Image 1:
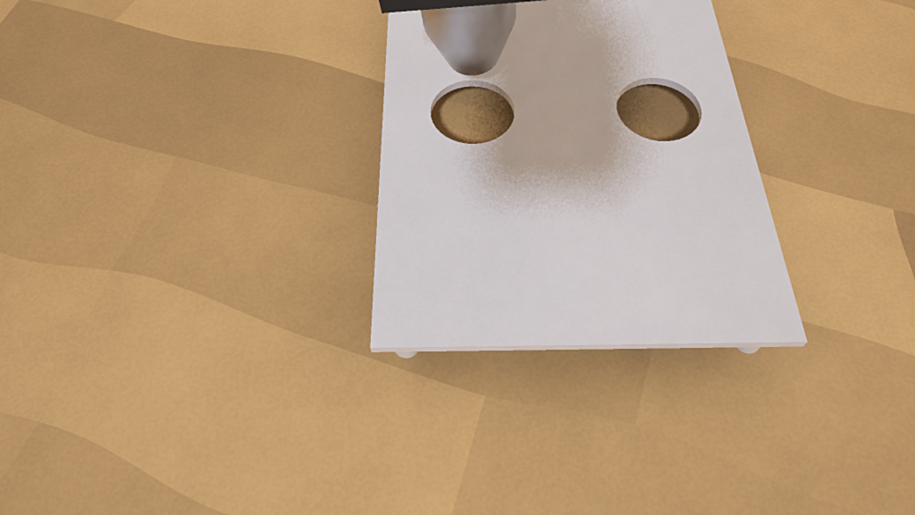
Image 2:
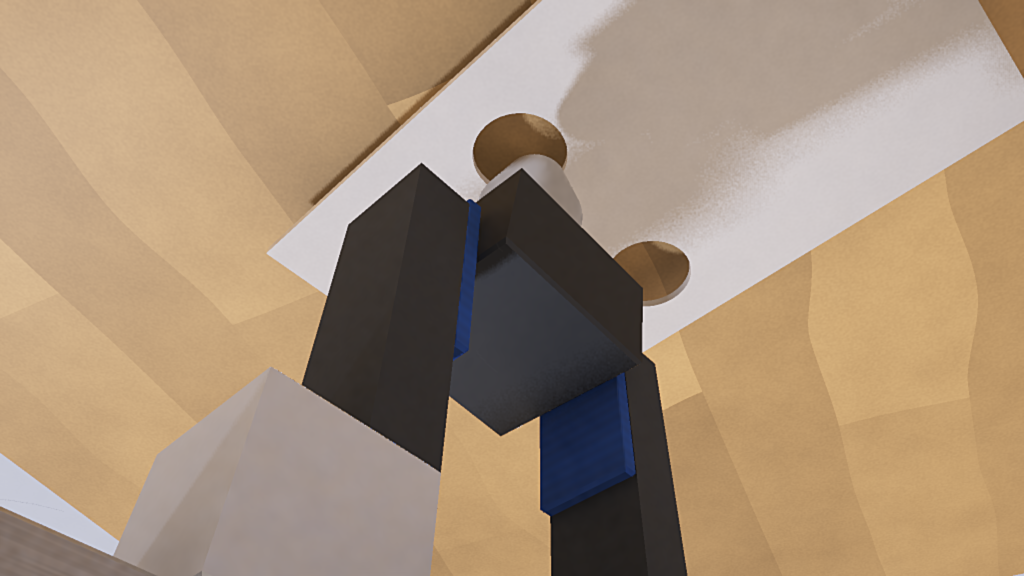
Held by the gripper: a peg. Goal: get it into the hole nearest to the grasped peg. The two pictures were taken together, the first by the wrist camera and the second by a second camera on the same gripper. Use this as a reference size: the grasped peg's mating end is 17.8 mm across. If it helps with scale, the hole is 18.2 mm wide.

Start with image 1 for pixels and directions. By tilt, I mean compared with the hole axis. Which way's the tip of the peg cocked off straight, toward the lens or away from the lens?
Away

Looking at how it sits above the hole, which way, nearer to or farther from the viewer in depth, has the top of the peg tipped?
Toward the viewer

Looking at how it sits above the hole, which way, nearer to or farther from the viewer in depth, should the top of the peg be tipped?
Away from the viewer

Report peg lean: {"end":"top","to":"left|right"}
{"end":"top","to":"left"}

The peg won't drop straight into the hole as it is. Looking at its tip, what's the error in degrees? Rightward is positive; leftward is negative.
+5°

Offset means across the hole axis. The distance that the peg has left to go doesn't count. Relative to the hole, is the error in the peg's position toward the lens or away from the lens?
Away from the lens
